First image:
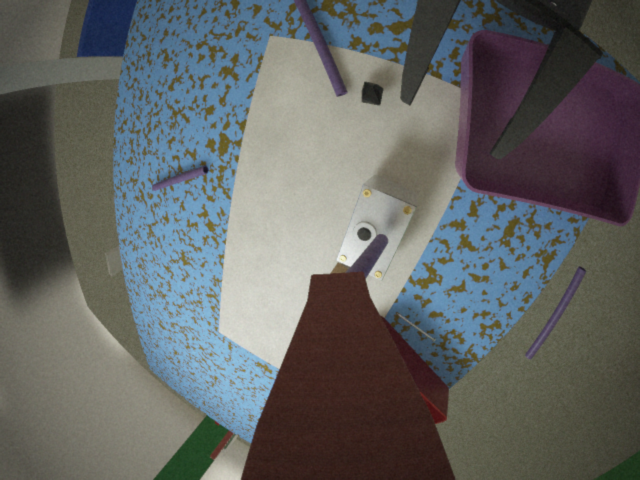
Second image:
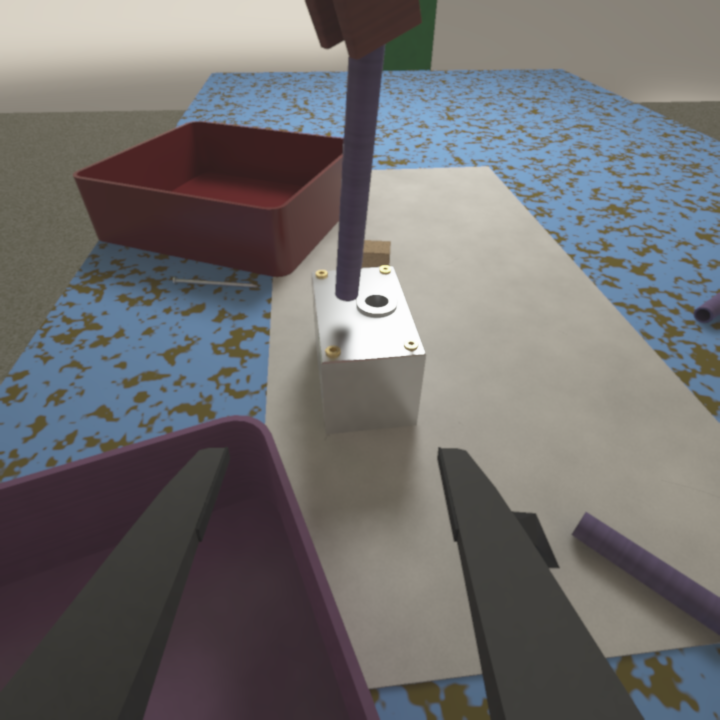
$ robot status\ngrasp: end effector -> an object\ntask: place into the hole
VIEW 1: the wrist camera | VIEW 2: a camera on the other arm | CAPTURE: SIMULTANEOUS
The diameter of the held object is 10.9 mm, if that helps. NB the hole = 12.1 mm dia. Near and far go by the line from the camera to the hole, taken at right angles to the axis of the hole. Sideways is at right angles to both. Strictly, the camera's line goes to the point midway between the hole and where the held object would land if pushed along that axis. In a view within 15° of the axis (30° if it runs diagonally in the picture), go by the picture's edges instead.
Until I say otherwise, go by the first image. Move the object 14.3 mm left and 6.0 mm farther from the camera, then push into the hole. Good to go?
No. Tilt the object's back end 4 degrees right and 6 degrees farther from the camera, pivoting on its leading end. Then make that move, and push it straight in.
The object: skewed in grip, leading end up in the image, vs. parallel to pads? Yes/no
no
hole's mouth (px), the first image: (364, 234)
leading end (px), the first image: (381, 240)
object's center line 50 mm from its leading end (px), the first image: (365, 262)
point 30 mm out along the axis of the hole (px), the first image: (354, 249)
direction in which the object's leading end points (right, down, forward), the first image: [0.38, -0.27, 0.89]
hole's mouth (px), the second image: (376, 300)
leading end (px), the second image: (346, 294)
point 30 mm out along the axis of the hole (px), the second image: (379, 242)
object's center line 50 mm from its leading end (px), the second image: (355, 189)
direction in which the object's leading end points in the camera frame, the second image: [-0.08, 0.68, 0.73]
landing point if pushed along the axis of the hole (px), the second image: (346, 308)
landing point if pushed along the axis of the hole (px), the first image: (383, 236)
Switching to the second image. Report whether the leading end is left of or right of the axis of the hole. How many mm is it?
left, 14.0 mm
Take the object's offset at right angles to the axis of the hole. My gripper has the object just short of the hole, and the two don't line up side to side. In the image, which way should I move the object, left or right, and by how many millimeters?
Right, 14.0 mm
